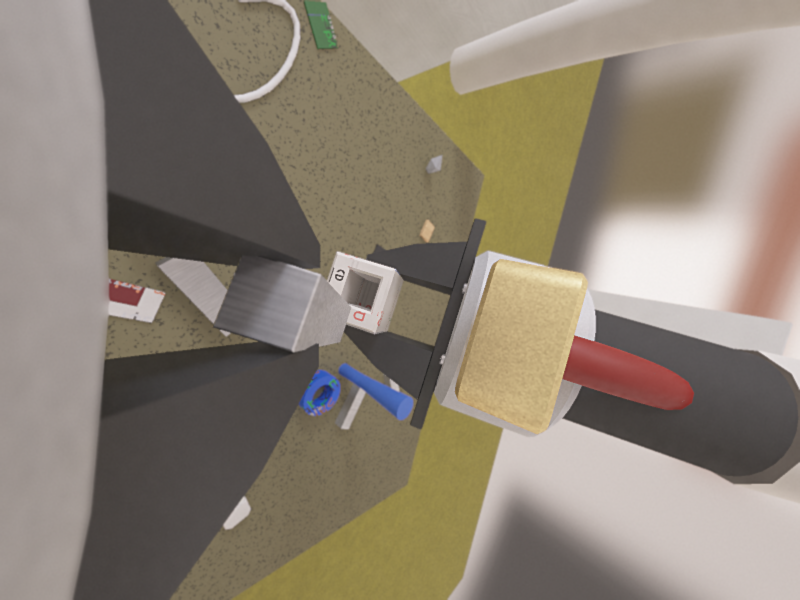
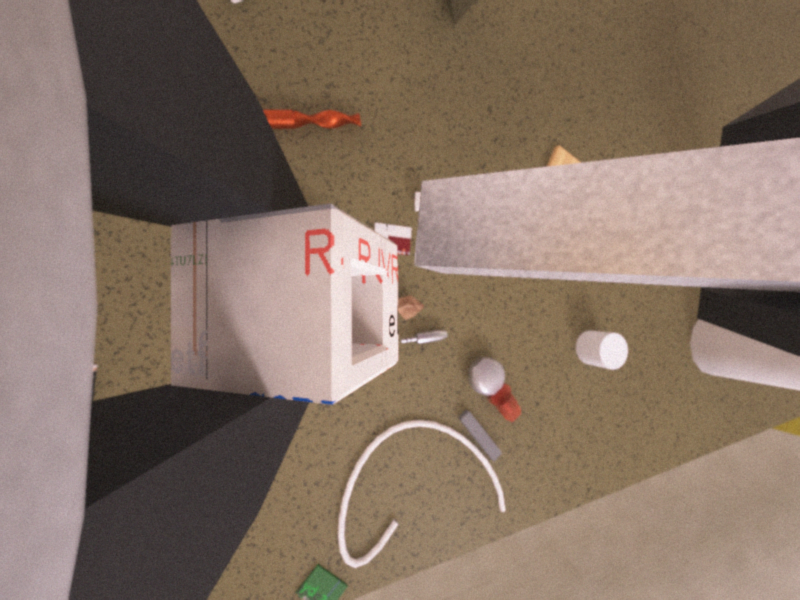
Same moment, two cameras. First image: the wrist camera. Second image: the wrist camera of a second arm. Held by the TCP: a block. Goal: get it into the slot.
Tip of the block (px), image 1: (328, 319)
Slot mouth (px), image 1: (359, 290)
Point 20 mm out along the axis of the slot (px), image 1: (345, 284)
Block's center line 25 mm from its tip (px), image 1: (314, 314)
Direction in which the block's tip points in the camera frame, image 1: [-0.08, 0.12, 0.99]
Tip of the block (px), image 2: (432, 232)
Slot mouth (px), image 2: (373, 310)
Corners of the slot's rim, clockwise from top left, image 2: (354, 265), (387, 274), (387, 344), (354, 358)
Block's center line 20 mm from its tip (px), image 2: (546, 230)
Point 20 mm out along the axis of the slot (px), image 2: (482, 310)
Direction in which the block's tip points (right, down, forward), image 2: [-0.88, -0.10, 0.47]
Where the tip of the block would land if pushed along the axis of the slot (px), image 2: (383, 237)
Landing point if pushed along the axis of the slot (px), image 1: (337, 319)
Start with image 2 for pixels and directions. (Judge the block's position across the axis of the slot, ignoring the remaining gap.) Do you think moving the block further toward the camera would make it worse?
No
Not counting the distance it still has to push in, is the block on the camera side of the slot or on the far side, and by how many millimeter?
On the far side, 7.2 mm.
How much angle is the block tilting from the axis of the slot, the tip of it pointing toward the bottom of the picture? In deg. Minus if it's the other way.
-5
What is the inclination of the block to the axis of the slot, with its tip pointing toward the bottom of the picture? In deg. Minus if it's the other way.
-5
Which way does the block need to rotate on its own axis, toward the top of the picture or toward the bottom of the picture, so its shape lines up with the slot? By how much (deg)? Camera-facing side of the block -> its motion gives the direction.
1° up
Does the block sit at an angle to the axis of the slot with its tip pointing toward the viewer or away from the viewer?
Away
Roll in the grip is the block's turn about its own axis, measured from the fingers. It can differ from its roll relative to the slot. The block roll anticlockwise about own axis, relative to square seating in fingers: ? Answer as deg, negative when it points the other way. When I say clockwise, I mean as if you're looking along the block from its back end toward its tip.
-17
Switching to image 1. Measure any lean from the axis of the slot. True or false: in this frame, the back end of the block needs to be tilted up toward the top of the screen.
False
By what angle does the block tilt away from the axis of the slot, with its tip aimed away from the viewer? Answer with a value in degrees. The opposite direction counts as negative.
11
